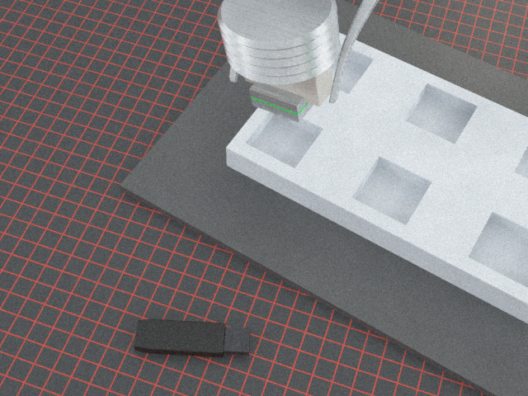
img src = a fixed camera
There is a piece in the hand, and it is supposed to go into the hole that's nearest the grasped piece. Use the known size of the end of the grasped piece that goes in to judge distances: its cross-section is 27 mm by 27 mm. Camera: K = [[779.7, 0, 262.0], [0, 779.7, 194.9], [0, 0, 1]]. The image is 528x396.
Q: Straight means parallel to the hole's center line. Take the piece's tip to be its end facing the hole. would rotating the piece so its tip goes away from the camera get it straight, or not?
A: yes
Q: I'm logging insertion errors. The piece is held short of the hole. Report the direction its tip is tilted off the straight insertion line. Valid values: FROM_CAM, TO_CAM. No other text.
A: TO_CAM
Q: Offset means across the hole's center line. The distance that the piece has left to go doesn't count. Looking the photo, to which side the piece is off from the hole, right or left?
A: Right
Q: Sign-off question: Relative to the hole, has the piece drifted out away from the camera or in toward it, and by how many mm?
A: In toward the camera, 1.1 mm
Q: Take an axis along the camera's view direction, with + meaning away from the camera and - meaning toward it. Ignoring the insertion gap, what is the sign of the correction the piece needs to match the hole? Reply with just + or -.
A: +
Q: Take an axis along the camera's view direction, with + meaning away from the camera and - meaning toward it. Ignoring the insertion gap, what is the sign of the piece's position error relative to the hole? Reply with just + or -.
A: -
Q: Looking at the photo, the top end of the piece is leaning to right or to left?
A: left
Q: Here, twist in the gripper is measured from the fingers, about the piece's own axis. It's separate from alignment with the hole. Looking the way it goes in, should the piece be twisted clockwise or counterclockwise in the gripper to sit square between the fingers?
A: It should be twisted counterclockwise in the gripper.
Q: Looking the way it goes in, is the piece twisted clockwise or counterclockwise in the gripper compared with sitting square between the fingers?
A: It's twisted clockwise in the gripper.
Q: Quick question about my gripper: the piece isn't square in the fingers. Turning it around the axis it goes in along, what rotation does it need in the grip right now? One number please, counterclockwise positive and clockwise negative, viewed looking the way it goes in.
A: 19°
